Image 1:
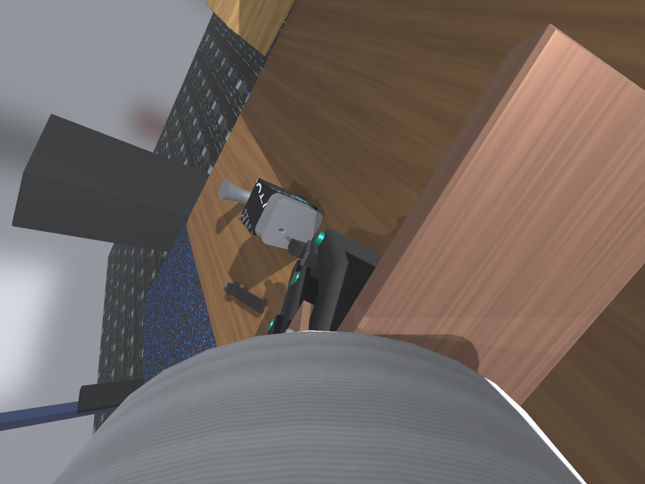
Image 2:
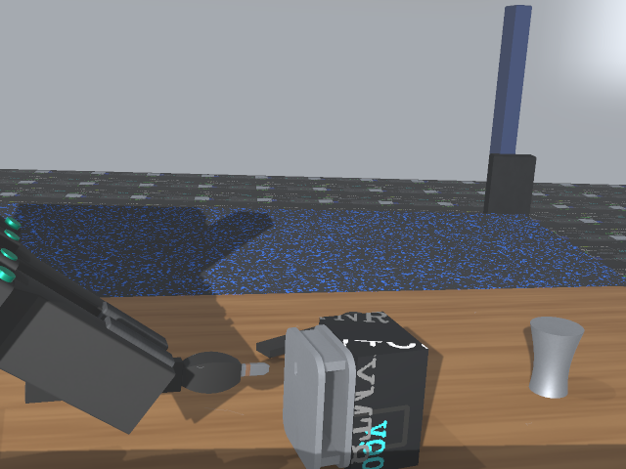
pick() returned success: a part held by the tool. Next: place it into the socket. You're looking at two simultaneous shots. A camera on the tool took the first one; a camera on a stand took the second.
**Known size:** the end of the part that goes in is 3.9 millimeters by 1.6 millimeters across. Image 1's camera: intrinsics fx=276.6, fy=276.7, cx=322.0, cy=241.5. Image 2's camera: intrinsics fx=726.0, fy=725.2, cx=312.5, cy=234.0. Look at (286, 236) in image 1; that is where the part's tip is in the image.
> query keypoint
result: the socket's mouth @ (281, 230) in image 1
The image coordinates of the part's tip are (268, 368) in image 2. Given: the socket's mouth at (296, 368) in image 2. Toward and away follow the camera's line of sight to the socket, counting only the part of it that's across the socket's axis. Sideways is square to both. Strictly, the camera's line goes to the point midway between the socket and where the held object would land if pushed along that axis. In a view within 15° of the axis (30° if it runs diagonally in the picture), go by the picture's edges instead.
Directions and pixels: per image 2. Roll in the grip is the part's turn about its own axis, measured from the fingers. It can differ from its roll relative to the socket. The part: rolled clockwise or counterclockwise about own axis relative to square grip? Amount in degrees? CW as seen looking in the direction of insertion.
Can't tell exactly from this view: probably between 7° clockwise and 31° counterclockwise. A closer look or another angle would help.

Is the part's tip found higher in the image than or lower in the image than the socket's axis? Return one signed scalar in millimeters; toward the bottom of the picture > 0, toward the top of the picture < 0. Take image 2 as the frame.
-1.1

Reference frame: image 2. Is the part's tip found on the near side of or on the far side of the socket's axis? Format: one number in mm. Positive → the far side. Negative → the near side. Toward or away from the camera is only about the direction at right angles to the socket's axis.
-0.6

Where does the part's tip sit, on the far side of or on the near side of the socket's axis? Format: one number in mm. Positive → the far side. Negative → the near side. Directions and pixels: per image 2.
-0.6

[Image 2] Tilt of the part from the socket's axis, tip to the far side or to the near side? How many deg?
Far side, 5°

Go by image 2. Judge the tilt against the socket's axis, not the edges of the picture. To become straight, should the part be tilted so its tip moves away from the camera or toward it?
It should be tilted so its tip moves toward the camera.

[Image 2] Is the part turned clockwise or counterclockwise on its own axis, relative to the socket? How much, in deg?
Can't tell exactly from this view: somewhere between 29° clockwise and 10° counterclockwise. A closer look or another angle would help.
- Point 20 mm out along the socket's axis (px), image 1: (296, 245)
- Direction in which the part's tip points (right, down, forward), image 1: [-0.52, -0.41, 0.75]
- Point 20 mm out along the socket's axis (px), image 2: (235, 375)
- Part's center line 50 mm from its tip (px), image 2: (106, 379)
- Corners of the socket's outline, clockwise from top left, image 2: (295, 360), (297, 363), (296, 376), (294, 373)
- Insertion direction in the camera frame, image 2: [0.94, -0.05, 0.34]
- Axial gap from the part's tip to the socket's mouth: 9.3 mm
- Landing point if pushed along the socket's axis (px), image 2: (296, 365)
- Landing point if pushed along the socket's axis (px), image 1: (280, 229)
